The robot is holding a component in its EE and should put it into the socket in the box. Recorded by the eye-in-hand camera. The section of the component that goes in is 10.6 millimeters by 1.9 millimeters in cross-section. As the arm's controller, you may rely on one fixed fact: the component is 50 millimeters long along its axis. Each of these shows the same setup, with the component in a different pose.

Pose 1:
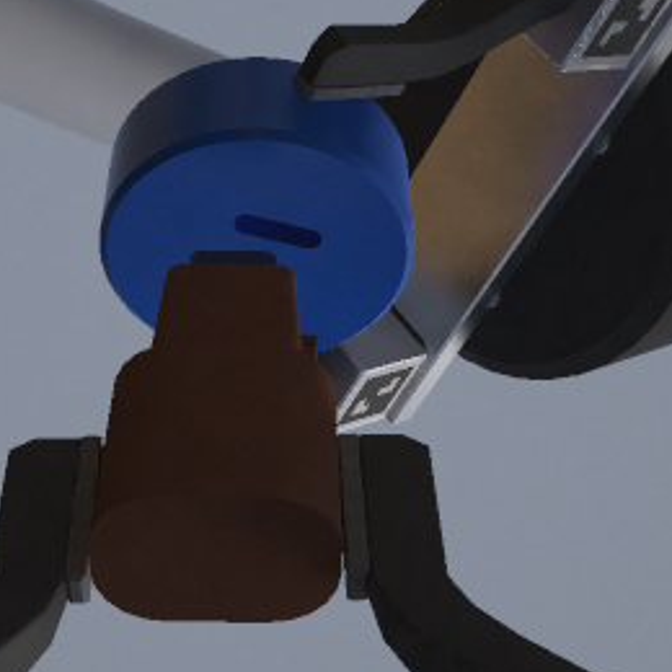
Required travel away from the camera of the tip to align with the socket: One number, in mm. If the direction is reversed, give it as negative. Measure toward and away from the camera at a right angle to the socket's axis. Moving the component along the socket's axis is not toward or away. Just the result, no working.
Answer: 5.5

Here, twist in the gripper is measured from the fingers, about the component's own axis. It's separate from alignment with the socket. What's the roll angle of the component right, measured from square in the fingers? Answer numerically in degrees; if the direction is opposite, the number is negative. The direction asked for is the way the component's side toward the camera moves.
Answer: 0
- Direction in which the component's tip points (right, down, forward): [0.01, -0.58, 0.81]

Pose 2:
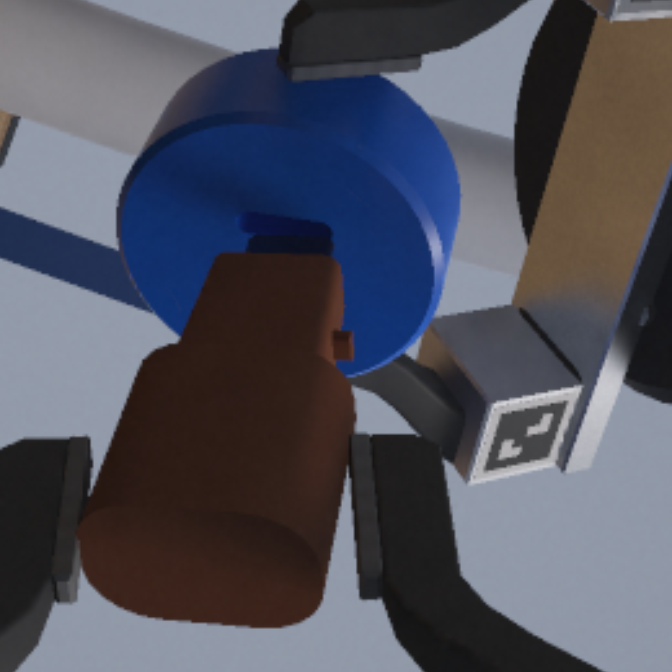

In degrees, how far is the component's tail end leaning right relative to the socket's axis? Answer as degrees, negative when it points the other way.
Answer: 3

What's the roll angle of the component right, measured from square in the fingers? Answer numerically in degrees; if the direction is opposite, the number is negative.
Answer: -6
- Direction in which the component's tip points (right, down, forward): [0.18, -0.63, 0.75]

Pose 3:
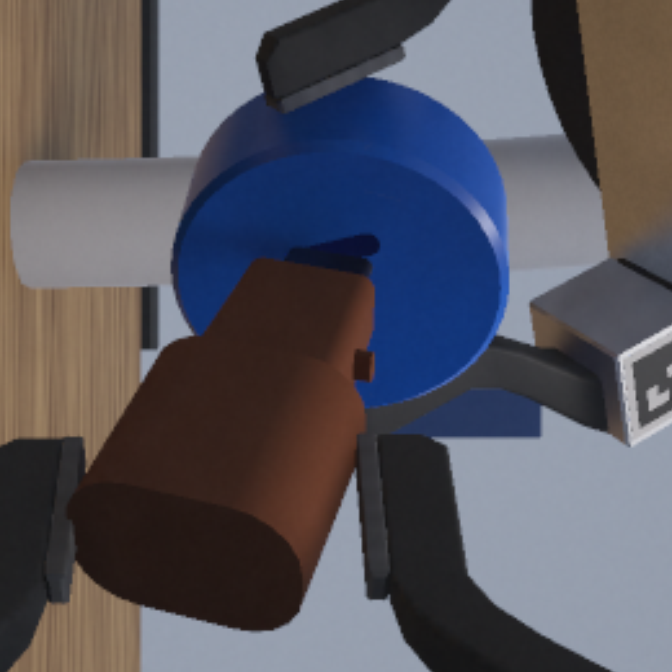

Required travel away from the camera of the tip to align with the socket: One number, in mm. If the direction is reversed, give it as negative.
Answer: 0.0

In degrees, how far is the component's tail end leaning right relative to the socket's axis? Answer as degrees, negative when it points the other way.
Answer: -11

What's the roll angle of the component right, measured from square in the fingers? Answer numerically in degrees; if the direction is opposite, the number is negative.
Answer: -1
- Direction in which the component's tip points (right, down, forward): [0.30, -0.57, 0.76]

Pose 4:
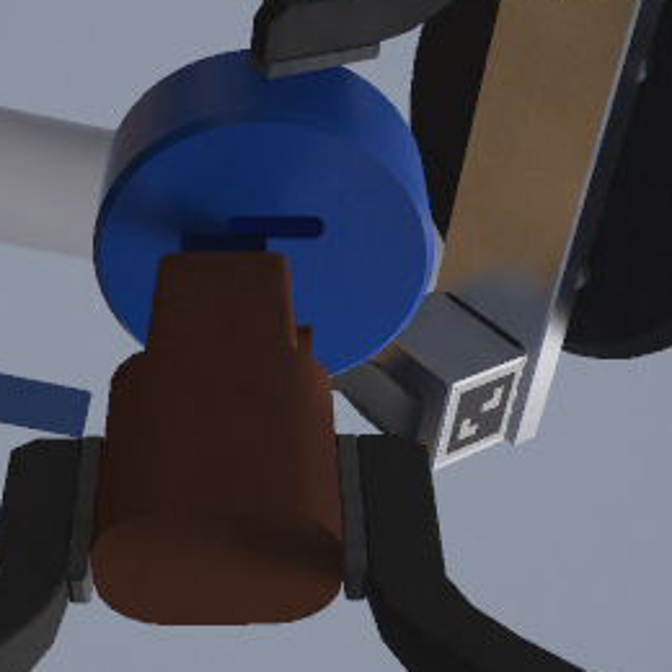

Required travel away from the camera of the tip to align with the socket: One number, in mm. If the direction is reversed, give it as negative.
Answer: -1.7

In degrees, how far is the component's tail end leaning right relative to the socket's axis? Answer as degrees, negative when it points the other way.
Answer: 1

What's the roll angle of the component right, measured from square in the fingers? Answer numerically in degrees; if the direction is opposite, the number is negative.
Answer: 0
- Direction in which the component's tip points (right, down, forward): [-0.02, -0.64, 0.77]
